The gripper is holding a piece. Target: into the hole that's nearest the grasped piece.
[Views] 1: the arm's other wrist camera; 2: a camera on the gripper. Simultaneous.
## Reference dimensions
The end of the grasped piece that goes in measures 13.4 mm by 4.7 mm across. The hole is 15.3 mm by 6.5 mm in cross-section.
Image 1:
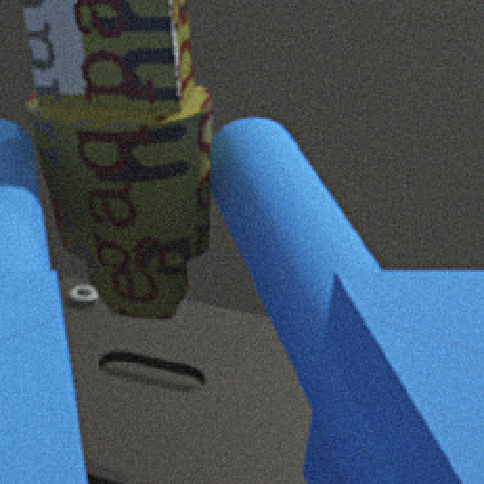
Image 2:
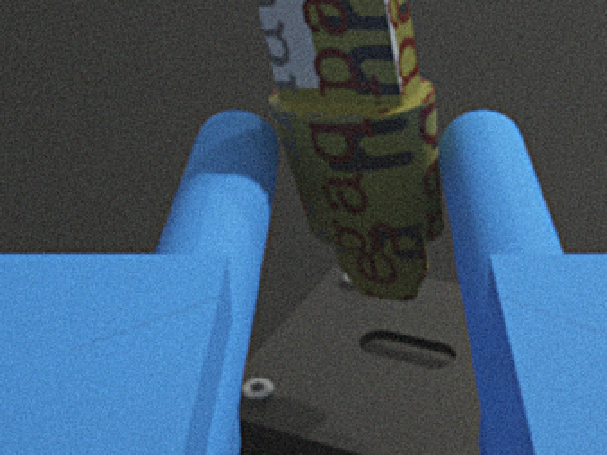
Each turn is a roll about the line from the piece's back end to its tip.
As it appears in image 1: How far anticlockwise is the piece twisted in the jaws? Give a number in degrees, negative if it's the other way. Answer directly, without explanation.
-26

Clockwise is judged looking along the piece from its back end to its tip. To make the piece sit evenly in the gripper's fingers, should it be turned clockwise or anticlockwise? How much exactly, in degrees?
Anticlockwise, 26°
